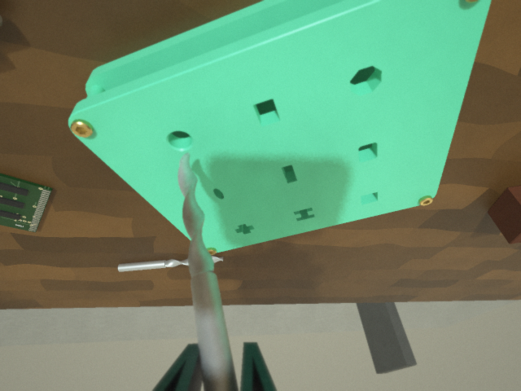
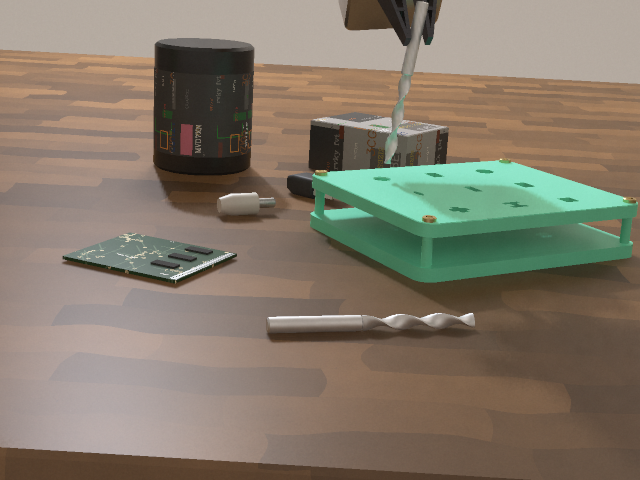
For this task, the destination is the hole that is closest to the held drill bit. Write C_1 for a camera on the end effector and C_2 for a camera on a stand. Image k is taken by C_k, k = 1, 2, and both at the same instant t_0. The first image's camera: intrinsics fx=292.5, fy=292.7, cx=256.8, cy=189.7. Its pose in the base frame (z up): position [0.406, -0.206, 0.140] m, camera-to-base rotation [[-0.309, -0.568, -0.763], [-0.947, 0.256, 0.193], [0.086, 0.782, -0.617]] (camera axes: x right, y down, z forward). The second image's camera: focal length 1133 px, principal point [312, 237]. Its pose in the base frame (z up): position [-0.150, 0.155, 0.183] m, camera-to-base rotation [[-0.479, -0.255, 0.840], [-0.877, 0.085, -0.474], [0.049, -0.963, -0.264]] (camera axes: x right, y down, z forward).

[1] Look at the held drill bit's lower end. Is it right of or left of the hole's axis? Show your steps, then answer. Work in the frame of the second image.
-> Leading end at [387, 163], hole at [381, 178]
Gap along the axis ≈ 8.4 mm
Pushed straight in, it lands at [386, 179]
Its miss has a component of 4.3 px right
Scale that way ≈ 1.9 px/mm
Offset = 4.3 / 1.9 = 2.3 mm
Answer: right
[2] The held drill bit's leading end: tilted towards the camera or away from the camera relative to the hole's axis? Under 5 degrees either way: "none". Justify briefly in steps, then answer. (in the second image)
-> If it were straight, the held drill bit would be seen about 79° from end-on
It's seen about 87° from end-on
Its back end leans 87 - 79 = 8° away from the camera, so its leading end points towards the camera
Answer: towards
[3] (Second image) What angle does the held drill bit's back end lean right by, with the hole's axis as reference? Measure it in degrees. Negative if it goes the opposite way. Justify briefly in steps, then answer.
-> Leading end at [387, 163]
50 mm back along its center line: [407, 69]
If it were straight, that would be at [393, 67]
The difference has a component of 14.6 px right
At about 1.94 px/mm, that's 14.6 / 1.94 = 7.5 mm
Its back end leans asin(7.5 / 50) = 9° that way, so its leading end points left
Answer: 9
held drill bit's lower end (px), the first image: [184, 159]
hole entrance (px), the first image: [180, 141]
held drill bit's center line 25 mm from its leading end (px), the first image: [192, 211]
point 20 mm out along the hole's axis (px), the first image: [175, 182]
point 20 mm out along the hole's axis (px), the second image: [384, 141]
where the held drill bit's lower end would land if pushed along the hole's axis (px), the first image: [186, 143]
